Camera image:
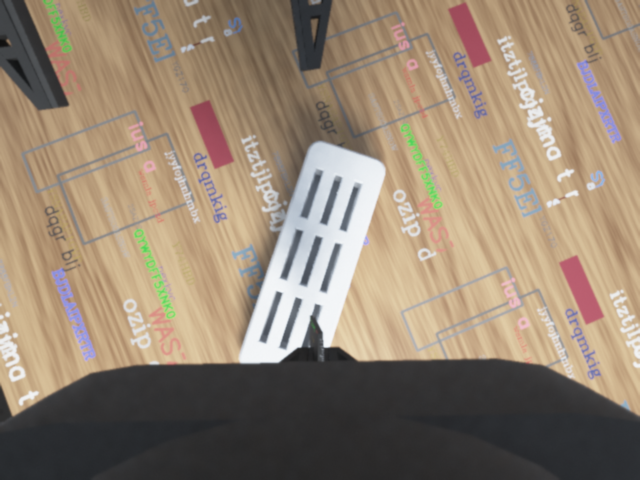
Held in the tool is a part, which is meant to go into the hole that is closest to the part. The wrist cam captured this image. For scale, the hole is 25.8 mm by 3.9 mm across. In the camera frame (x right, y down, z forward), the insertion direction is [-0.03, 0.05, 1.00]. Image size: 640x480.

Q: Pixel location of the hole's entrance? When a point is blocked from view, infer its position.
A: (310, 329)
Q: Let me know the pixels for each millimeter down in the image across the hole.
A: 2.1
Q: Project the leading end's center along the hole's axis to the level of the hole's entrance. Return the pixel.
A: (311, 334)
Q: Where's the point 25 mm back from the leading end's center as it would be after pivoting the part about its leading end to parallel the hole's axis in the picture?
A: (312, 358)
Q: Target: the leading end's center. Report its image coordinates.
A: (311, 341)
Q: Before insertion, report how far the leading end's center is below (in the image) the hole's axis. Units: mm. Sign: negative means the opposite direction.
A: 2
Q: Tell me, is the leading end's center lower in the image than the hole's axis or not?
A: Yes
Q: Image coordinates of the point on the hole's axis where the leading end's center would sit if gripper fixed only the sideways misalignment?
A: (310, 336)
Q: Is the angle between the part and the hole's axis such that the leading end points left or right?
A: Left
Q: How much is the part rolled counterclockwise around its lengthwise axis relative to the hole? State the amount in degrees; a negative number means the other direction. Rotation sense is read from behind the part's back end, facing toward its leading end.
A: 19
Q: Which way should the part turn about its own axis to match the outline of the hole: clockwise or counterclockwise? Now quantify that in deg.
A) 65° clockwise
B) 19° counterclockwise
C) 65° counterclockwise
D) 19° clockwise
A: D
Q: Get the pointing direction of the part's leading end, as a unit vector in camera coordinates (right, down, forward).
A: [-0.13, 0.02, 0.99]
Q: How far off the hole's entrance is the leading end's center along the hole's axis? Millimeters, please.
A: Hard to tell when looking along the axis: roughly 11 to 29 mm. A look from the side would settle it.
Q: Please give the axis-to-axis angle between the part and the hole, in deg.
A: 6°
